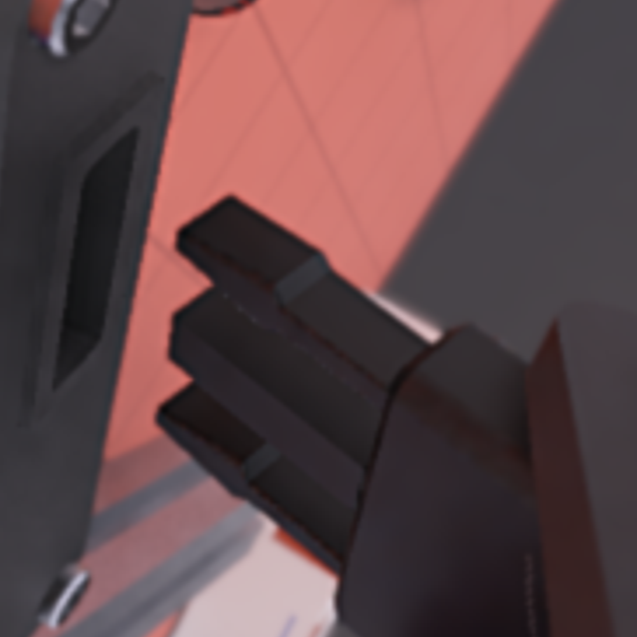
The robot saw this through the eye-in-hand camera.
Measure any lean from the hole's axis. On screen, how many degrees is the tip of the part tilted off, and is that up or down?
6°, up
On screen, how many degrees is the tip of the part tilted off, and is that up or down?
6°, up
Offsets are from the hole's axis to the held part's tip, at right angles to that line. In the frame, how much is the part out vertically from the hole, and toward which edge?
1 mm, toward the top edge
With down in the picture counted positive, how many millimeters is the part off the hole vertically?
-1 mm
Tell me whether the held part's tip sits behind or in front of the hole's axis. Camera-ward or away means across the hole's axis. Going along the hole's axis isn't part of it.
behind
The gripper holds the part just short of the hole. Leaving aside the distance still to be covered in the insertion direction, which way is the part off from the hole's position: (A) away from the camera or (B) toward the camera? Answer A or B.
A
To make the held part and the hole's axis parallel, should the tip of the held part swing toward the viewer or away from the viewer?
toward
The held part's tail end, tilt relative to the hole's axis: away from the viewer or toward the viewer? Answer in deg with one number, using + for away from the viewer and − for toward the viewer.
-11
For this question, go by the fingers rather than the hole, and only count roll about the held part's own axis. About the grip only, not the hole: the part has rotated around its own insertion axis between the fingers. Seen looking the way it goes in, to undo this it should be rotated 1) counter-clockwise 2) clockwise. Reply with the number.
2
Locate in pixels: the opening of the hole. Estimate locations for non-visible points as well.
[93, 265]
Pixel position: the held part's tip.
[191, 314]
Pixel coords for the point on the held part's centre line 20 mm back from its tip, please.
[416, 492]
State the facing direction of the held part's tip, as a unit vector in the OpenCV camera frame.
[-0.75, -0.54, 0.38]
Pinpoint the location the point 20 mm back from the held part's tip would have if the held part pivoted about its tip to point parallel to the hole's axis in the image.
[444, 468]
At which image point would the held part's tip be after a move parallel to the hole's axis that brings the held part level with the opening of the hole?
[109, 264]
